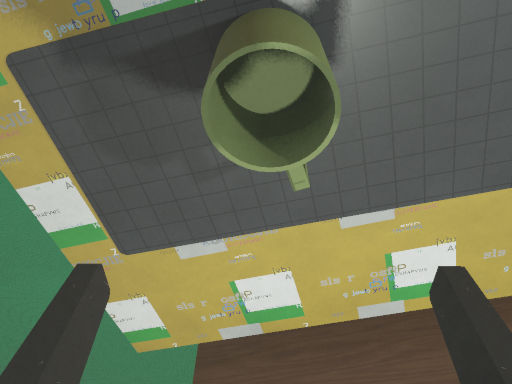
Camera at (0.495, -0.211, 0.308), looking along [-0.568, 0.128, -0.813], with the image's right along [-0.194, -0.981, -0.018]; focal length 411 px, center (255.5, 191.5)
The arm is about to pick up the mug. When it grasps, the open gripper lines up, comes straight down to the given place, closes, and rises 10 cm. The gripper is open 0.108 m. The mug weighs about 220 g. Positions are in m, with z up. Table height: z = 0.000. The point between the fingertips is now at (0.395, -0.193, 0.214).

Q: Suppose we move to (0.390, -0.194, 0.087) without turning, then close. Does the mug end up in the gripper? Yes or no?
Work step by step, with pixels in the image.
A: Open fingertips: (178, 122) and (361, 122)
Their height above the table: 0.087 m
Way in: clear.
Between the pads: nothing. They close 0.004 m short of it.
Answer: No

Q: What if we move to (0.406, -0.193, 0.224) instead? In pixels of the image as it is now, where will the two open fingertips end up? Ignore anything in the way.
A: (81, 275) and (446, 277)

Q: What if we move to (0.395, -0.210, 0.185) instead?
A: (171, 214) and (454, 216)
